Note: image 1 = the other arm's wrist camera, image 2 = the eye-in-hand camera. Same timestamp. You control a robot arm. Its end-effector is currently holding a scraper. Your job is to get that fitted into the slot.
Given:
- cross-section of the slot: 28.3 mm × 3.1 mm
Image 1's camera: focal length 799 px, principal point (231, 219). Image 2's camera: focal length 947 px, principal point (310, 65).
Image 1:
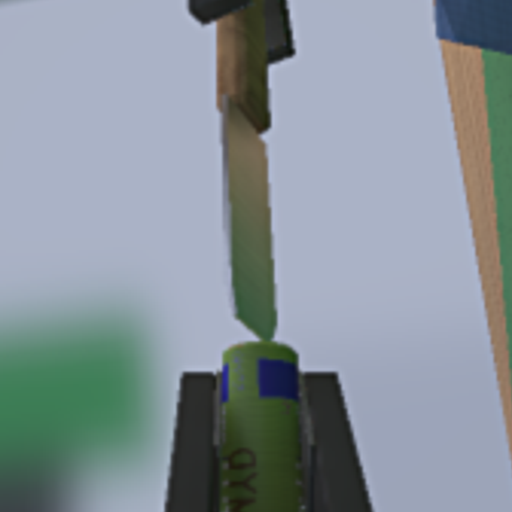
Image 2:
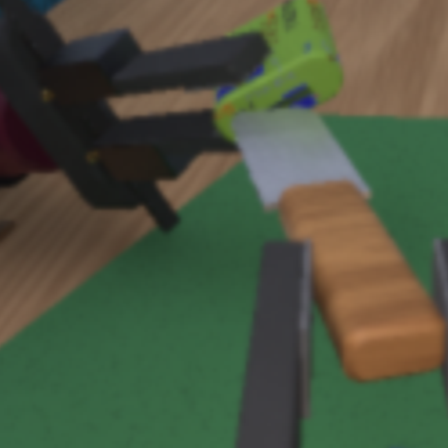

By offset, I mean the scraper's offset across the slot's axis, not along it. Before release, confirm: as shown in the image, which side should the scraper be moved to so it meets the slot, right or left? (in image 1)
Right
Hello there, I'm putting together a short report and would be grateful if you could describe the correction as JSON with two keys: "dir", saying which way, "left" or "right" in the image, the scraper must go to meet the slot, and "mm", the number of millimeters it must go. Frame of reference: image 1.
{"dir": "right", "mm": 4}
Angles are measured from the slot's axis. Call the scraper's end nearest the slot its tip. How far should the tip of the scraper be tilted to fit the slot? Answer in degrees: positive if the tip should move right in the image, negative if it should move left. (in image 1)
-1.5°
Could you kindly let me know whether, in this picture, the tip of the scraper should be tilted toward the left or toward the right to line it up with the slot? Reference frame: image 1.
The tip should be tilted toward the left.
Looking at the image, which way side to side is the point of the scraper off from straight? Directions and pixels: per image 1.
Right
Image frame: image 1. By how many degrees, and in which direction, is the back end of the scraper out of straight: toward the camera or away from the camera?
9.3°, away from the camera
